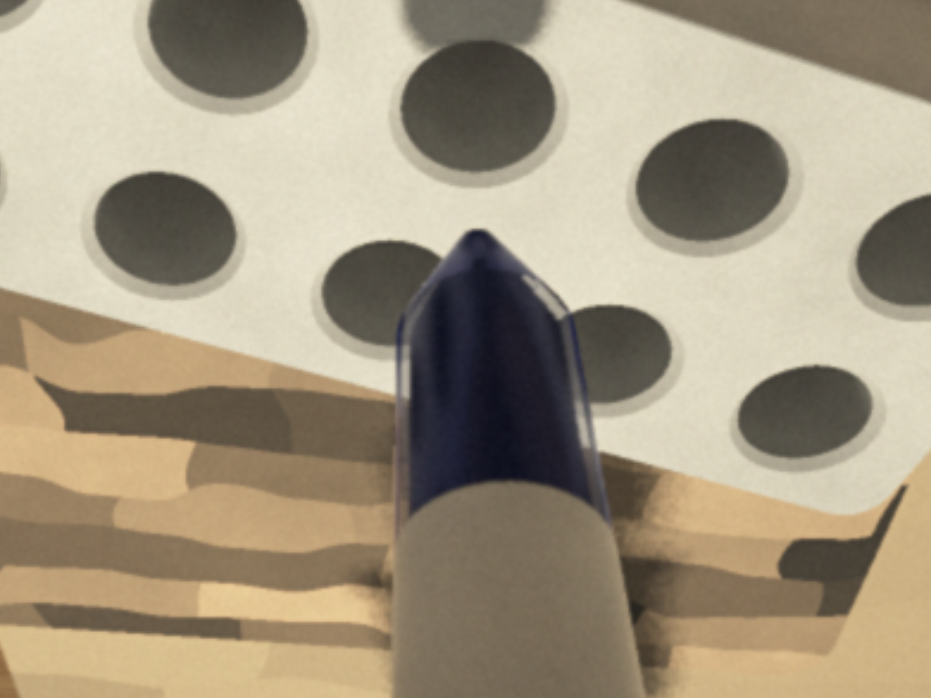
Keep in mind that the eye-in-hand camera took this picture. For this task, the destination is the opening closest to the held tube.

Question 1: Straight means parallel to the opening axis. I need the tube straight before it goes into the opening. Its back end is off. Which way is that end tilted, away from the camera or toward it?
Toward the camera.
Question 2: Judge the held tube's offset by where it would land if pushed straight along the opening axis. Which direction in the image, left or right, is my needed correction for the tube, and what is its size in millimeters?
Right, 1.8 mm
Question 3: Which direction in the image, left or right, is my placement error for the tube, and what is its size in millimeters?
Left, 1.8 mm
